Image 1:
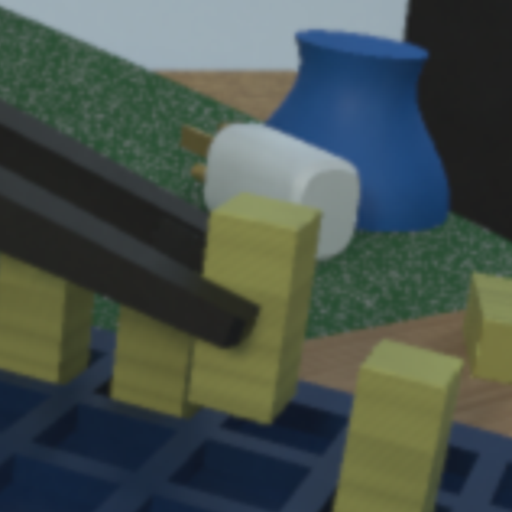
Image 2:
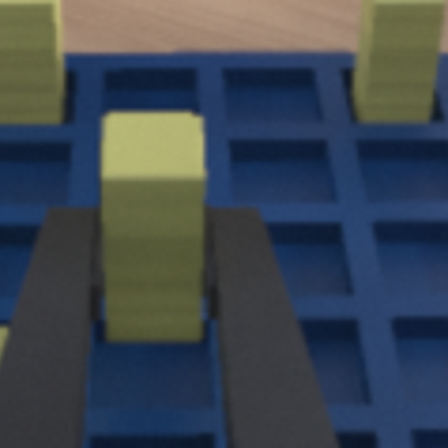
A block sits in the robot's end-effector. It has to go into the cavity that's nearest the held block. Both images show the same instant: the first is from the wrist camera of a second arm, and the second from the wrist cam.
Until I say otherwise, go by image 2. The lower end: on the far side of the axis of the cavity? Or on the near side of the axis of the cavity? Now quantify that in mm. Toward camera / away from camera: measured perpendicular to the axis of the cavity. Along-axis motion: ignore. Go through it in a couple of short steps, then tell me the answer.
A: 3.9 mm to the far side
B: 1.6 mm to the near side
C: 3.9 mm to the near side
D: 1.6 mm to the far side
Image 2: lower end at [153, 311], cavity at [151, 362]
Image 1: lower end at [242, 399], cavity at [241, 474]
Let g be the gap along the axis, d the offset away from image 2's camera, and s the offset to the right in image 2
s ≈ 0.4 mm
In image 2 it looks 8.0 mm out along the axis: 0.69 g + 0.73 d = 8.0
In image 1 it looks 12.0 mm out along the axis: 0.9 g - 0.12 d - 0.42 s = 12.0
Solving: g = 13.3 mm, d = -1.6 mm
=> B
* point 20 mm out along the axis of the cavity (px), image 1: [257, 363]
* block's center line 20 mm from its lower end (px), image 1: [258, 284]
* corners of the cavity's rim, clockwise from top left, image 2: [92, 320], [209, 319], [214, 407], [88, 408]
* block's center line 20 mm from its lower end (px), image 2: [153, 212]
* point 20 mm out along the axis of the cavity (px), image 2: [150, 272]
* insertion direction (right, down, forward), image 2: [0.00, 0.78, 0.63]
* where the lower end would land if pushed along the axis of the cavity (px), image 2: [154, 369]
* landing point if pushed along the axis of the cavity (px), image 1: [231, 472]
